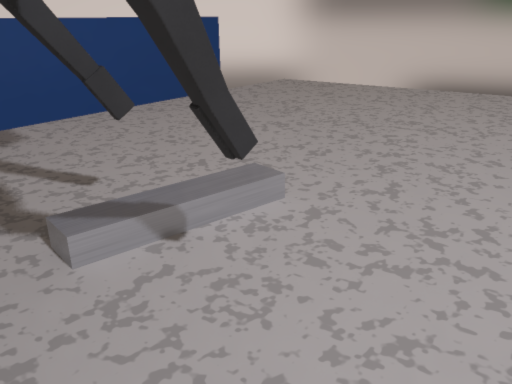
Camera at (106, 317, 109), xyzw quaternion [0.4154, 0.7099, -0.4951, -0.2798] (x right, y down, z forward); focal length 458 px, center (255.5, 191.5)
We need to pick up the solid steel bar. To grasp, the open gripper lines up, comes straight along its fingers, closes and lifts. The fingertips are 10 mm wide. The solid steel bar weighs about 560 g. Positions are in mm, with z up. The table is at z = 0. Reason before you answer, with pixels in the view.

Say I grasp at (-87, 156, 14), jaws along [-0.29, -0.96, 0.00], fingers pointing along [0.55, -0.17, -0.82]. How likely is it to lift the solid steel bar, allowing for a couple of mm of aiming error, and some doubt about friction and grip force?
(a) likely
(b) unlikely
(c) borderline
Open fingertips: (140, 176) and (239, 220)
Their height above the table: 14 mm
Way in: clear.
The fingers overlap it by 7 mm from their tips.
Width at the pads: 31 mm
Once gripped, the pads press on it head-on.
Weight: about 560 g
Center of mass: (180, 206)
The pads can hold that.
Answer: a
